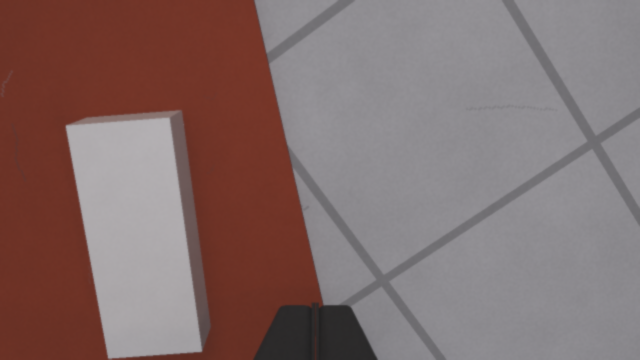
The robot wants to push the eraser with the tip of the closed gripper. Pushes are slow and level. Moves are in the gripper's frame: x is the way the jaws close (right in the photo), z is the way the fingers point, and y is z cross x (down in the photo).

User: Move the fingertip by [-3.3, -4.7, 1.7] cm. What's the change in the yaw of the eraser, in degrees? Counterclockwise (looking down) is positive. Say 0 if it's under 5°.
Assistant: 18

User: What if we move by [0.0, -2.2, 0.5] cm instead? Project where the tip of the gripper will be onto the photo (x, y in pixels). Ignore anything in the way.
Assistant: [315, 232]
